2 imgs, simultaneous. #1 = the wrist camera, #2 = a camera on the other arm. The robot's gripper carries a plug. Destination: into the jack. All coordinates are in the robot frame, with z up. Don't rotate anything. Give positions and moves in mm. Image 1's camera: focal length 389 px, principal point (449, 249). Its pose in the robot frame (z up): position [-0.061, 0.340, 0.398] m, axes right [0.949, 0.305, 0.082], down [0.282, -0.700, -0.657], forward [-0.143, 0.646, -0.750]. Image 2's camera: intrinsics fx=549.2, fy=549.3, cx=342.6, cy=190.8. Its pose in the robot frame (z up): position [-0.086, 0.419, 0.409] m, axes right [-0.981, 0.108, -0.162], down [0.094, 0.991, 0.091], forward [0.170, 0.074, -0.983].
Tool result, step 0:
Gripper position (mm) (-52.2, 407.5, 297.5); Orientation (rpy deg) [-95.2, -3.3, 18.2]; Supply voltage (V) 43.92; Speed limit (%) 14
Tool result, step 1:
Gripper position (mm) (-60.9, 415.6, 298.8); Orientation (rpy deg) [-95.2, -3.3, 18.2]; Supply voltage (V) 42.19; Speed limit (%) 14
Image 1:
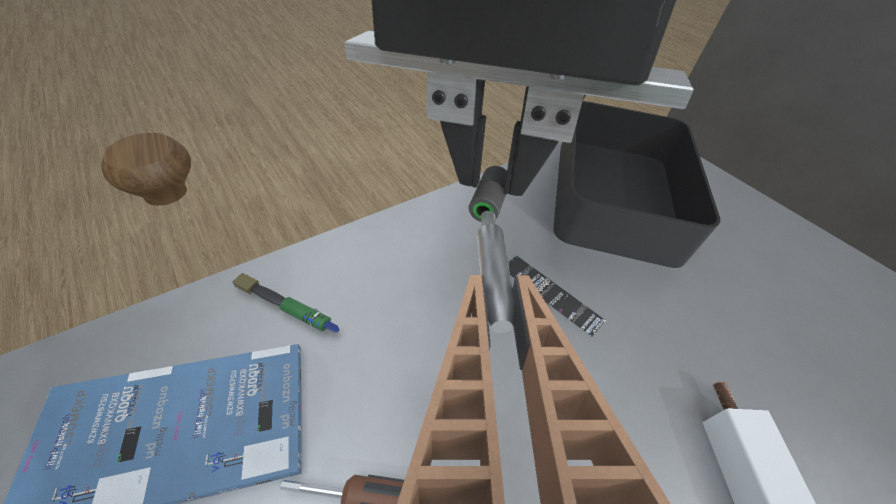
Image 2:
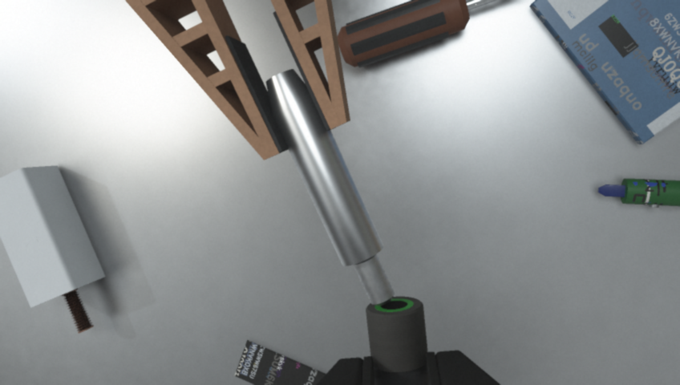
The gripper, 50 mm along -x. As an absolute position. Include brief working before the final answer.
Now at (-60.9, 415.6, 298.8)
Move by (-50.0, 0.0, 0.0)
x: -60.9 - 50.0 = -110.9
y: 415.6 + 0.0 = 415.6
z: 298.8 + 0.0 = 298.8
Answer: (-110.9, 415.6, 298.8)

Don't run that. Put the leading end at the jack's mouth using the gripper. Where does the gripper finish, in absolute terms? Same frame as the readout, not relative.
(-62.9, 416.4, 299.4)

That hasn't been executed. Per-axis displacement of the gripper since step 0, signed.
(-8.7, 8.1, 1.3)

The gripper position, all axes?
(-60.9, 415.6, 298.8)
